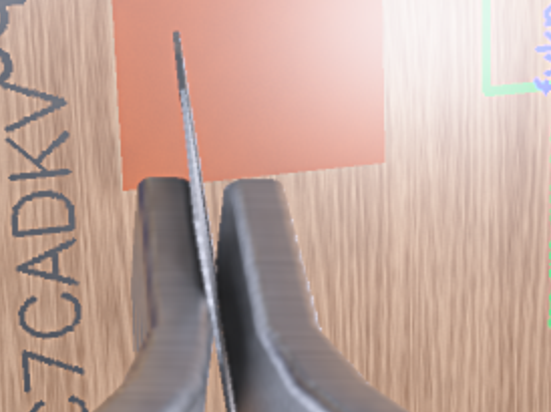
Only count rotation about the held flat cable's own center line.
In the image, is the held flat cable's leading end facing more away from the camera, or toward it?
away
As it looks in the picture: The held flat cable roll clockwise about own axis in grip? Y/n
no
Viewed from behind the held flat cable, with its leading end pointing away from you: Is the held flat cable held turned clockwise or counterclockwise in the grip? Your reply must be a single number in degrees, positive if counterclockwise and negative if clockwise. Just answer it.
12
